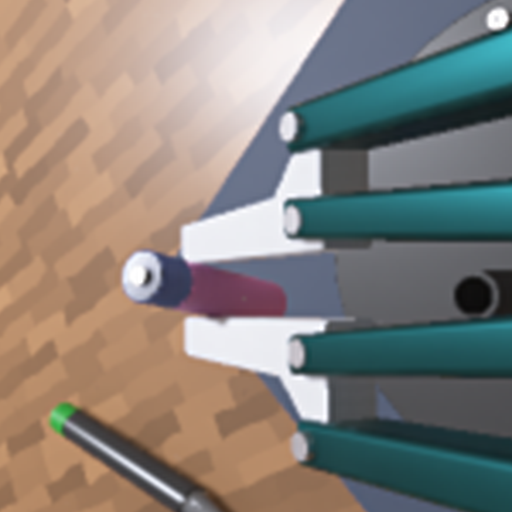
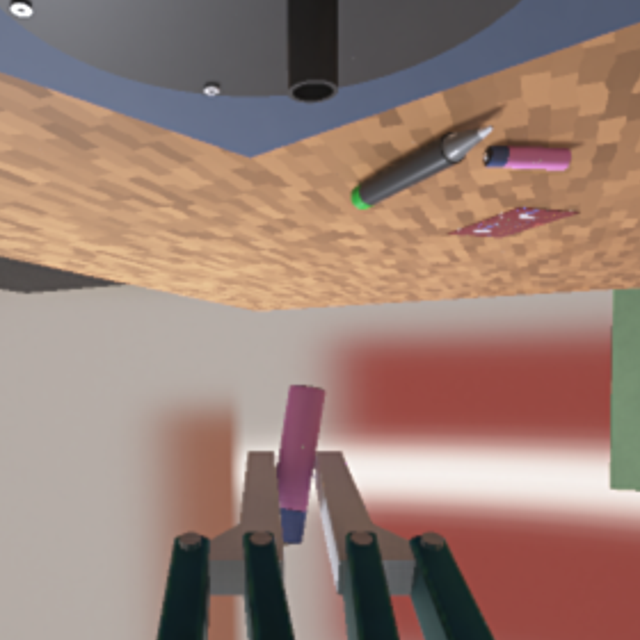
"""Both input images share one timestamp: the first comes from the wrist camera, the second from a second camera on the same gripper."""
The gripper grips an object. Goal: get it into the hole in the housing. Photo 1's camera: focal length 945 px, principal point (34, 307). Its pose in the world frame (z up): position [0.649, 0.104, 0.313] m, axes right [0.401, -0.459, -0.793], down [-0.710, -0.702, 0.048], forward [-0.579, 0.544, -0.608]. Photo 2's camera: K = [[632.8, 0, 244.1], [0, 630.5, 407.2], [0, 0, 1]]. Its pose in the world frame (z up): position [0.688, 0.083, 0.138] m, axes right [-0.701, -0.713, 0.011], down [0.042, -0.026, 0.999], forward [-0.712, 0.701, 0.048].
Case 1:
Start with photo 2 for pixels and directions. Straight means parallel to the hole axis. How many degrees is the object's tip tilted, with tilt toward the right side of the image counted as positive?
9.2°

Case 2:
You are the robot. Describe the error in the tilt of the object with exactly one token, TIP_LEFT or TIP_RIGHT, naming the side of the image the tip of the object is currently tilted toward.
TIP_RIGHT
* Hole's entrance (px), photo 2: (312, 92)
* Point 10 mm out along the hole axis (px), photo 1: (454, 297)
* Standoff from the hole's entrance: 80.2 mm
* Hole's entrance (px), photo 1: (473, 296)
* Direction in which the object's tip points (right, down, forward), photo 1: [0.72, 0.13, 0.68]
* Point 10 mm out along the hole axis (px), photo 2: (313, 129)
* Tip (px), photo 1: (267, 305)
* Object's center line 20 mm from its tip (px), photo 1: (214, 293)

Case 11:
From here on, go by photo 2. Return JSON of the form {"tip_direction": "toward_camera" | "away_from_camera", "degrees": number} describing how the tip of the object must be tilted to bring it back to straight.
{"tip_direction": "toward_camera", "degrees": 7.0}

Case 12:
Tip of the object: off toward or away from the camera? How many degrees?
Away, 7.0°
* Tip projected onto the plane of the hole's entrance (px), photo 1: (453, 291)
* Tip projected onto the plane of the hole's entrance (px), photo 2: (305, 101)

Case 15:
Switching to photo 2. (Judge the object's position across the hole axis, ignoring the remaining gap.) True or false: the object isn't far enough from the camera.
False

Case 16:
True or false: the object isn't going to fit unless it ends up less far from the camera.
True
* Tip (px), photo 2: (307, 387)
